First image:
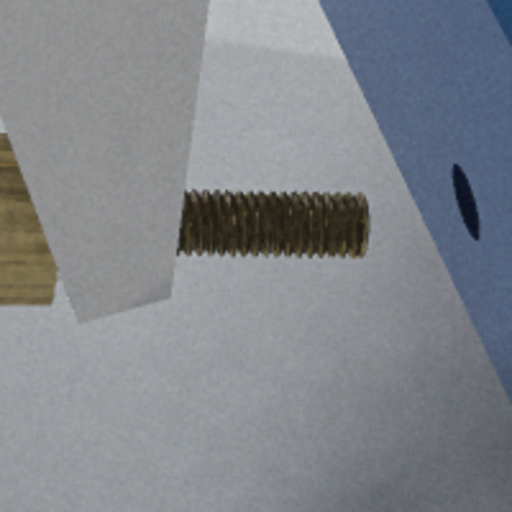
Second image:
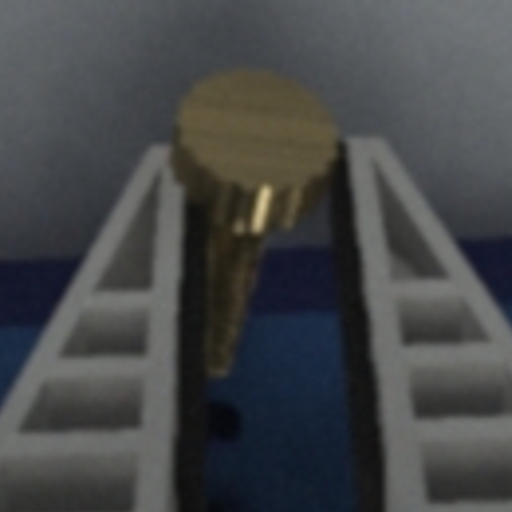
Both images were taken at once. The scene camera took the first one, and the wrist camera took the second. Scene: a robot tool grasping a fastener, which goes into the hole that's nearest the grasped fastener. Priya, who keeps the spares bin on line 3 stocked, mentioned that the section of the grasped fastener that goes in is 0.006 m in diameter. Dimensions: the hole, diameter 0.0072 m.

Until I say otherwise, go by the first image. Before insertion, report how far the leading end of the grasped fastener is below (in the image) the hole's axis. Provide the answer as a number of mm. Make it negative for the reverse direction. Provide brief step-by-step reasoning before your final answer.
Tip at (362, 225), hole at (466, 202)
Gap along the axis ≈ 9.6 mm
Pushed straight in, it lands at (465, 196)
Its miss has a component of 6.0 px toward the top of the picture
Scale that way ≈ 11.34 px/mm
Offset = 6.0 / 11.34 = 0.5 mm
Answer: -0.5
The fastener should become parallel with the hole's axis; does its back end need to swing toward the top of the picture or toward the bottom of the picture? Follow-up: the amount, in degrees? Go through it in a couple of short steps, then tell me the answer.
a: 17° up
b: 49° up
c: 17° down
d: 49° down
Tip at (362, 225)
30 mm back along its center line: (12, 219)
If it were straight, that would be at (26, 322)
The difference has a component of 102.3 px toward the top of the picture
At about 11.93 px/mm, that's 102.3 / 11.93 = 8.6 mm
Its back end leans asin(8.6 / 30) = 17° that way, so its tip points toward the bottom of the picture
Answer: c
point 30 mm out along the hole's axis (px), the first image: (137, 296)
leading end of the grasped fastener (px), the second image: (204, 354)
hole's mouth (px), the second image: (207, 425)
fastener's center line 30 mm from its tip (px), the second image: (254, 144)
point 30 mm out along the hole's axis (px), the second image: (192, 177)
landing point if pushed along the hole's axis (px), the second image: (208, 430)
